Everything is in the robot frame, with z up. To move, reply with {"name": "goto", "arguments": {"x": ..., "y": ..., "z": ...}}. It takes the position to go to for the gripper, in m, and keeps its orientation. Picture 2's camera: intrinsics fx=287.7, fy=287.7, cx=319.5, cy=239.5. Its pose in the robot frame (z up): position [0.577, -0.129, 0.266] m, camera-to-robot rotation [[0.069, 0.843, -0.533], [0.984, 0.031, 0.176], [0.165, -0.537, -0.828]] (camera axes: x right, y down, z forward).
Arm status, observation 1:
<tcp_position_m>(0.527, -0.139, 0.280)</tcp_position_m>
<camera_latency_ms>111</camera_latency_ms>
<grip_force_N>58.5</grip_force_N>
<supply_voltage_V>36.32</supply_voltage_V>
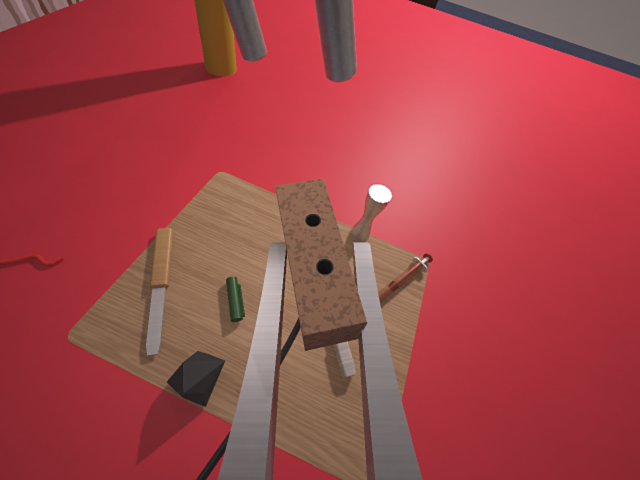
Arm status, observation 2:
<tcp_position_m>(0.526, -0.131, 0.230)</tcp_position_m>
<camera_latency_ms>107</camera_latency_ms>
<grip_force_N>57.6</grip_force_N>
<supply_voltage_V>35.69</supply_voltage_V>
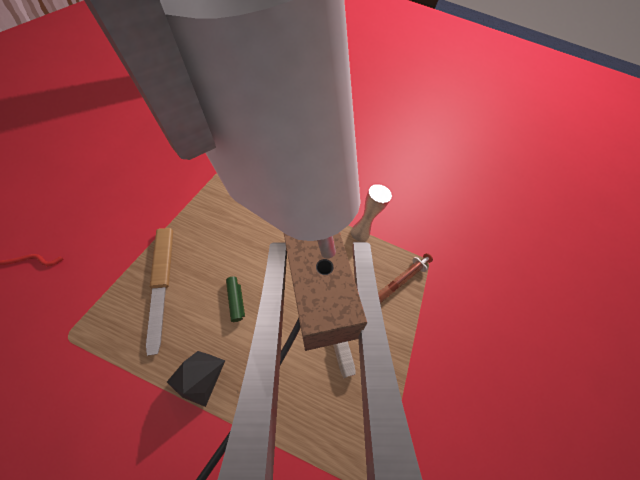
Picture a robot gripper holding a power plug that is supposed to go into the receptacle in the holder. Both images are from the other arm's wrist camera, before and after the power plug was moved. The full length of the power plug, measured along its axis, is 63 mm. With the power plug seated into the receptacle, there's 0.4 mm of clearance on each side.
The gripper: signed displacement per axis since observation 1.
(-0.001, 0.008, -0.050)
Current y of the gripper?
-0.131 m
